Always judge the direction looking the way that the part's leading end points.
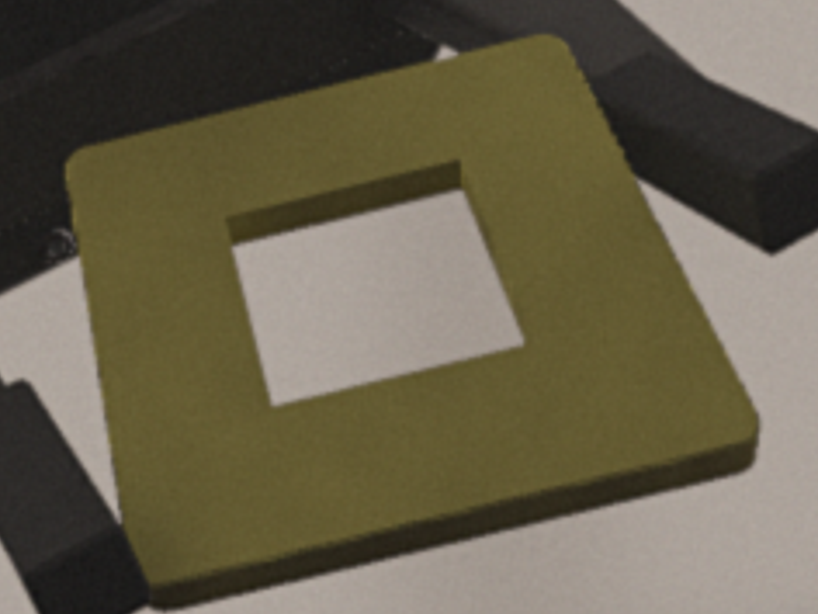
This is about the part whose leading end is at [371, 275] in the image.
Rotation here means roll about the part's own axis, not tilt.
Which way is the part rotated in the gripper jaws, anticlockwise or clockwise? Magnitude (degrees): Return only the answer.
Anticlockwise, 18°
